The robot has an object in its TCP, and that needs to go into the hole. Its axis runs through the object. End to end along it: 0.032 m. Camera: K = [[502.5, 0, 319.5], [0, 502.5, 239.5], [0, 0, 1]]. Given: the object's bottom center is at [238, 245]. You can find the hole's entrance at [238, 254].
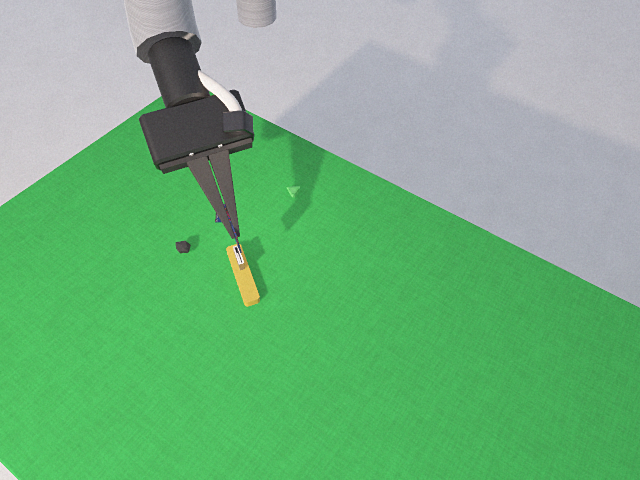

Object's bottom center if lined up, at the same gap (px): [236, 241]
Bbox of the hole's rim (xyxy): [234, 246, 242, 262]
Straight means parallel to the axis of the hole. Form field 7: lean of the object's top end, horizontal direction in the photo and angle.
Left, 4°
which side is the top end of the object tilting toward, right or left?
left
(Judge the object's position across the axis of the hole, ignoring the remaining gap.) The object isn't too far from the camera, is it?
No, it isn't.
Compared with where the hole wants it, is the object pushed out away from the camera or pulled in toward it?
Pulled in
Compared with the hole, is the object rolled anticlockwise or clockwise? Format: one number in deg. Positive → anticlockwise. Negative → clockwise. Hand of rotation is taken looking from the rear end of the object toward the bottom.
1
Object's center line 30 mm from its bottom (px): [233, 230]
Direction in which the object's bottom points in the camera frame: [0.04, 0.60, 0.80]
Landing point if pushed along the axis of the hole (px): [240, 259]
